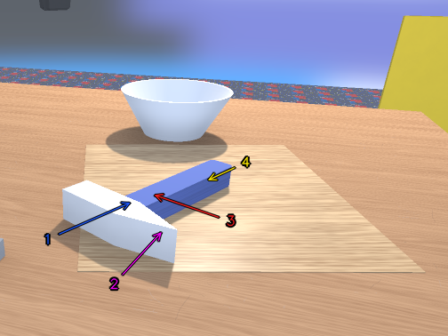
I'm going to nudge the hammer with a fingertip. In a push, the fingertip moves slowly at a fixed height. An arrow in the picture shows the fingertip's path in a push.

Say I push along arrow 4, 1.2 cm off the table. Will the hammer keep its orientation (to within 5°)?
Yes.
